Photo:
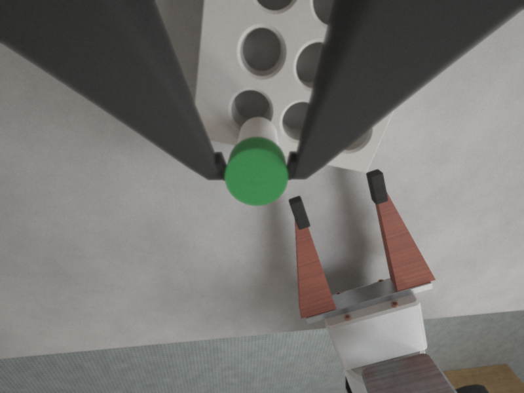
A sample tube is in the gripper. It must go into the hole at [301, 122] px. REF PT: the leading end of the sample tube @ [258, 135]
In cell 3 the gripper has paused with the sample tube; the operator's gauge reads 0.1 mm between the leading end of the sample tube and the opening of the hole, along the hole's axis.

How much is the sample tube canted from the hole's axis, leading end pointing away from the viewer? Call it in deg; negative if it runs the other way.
0
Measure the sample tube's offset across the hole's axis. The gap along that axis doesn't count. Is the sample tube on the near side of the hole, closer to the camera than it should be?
No
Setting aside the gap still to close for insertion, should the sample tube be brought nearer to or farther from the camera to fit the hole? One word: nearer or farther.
nearer
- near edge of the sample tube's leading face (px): [254, 118]
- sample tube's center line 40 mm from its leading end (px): [256, 170]
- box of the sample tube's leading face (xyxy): [241, 118, 274, 150]
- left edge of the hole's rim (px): [282, 126]
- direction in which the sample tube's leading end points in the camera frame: [0.00, -0.51, 0.86]
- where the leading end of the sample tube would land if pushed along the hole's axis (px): [258, 135]
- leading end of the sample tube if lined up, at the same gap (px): [301, 122]
